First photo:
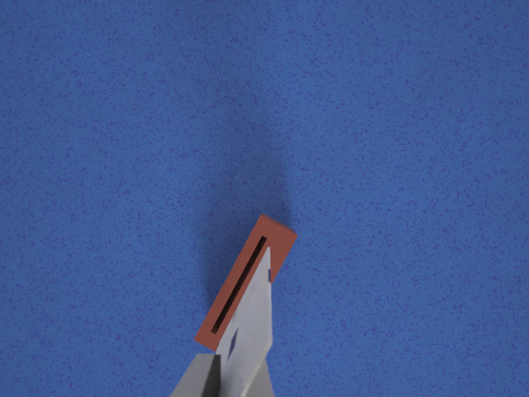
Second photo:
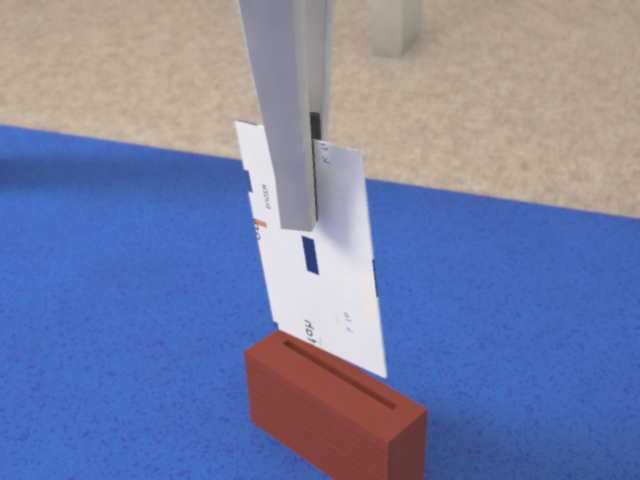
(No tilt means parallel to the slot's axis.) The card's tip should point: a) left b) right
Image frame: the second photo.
a

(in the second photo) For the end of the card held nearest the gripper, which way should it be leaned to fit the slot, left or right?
right

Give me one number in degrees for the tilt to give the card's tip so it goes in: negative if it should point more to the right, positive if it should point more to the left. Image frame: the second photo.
+6°

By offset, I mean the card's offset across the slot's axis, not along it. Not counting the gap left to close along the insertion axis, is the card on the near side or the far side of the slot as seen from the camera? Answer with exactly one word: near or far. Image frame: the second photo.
near

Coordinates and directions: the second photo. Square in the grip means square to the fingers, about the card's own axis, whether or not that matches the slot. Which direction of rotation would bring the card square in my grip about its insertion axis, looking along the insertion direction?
Counterclockwise

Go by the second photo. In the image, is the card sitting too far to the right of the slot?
No

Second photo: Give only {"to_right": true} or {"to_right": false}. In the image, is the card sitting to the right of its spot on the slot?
{"to_right": false}

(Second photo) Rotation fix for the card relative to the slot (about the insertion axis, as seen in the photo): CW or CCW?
CW

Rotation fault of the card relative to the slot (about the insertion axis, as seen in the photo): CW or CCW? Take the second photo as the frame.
CCW
